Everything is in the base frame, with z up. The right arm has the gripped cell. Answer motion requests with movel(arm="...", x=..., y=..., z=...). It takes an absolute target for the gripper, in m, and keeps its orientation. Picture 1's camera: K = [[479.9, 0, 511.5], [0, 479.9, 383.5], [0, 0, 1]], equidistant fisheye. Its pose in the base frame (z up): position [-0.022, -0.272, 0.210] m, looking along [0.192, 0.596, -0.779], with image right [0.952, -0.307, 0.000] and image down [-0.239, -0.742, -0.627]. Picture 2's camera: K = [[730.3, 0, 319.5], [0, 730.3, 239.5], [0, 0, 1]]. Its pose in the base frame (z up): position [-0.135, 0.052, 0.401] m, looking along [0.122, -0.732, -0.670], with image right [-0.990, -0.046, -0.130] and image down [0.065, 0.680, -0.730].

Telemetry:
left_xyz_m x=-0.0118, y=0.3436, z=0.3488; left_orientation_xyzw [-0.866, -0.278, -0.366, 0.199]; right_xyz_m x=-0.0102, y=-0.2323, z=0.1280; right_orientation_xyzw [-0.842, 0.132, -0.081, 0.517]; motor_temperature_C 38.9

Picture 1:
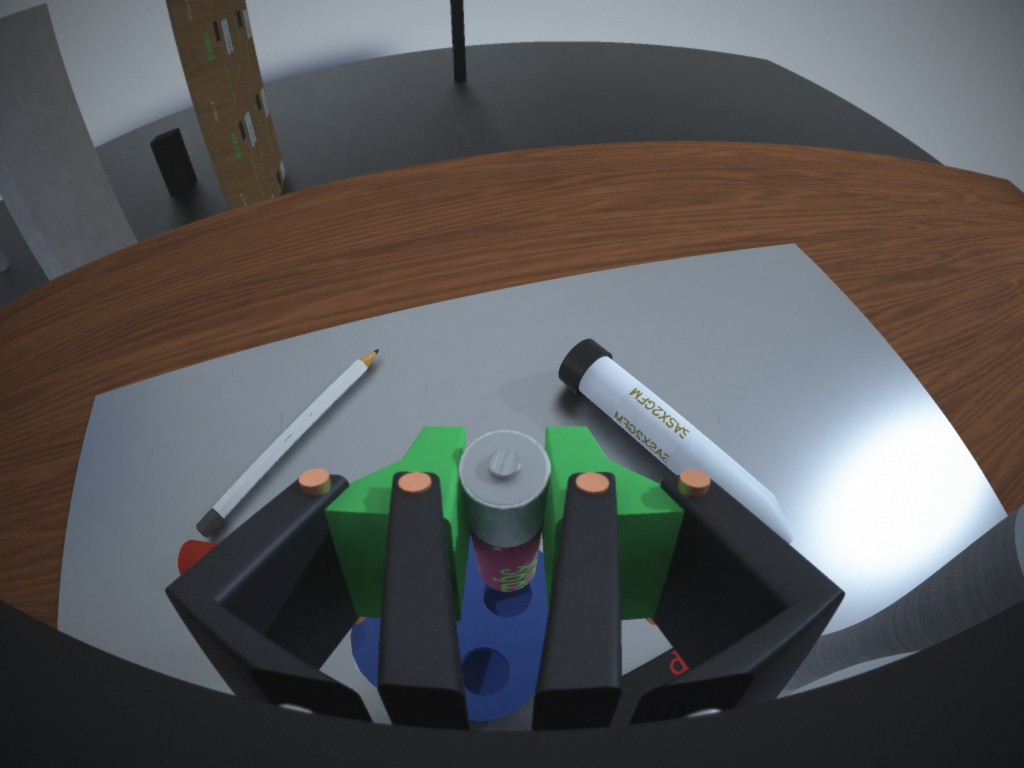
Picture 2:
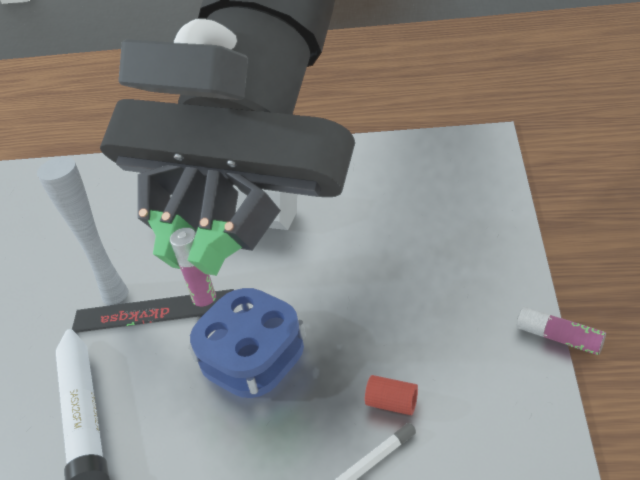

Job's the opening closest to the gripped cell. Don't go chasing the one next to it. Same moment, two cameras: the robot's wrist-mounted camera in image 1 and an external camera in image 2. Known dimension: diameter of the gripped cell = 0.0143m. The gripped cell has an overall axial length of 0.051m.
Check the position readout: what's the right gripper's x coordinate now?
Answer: -0.0102 m
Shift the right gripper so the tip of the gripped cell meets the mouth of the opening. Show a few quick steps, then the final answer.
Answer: Now at x=-0.0102, y=-0.2323, z=0.1280
Move by x=-0.0003, y=-0.0001, z=-0.0307
x: -0.0102 - 0.0003 = -0.0105
y: -0.2323 - 0.0001 = -0.2324
z: 0.1280 - 0.0307 = 0.0973
Final answer: movel(arm="right", x=-0.0105, y=-0.2324, z=0.0973)
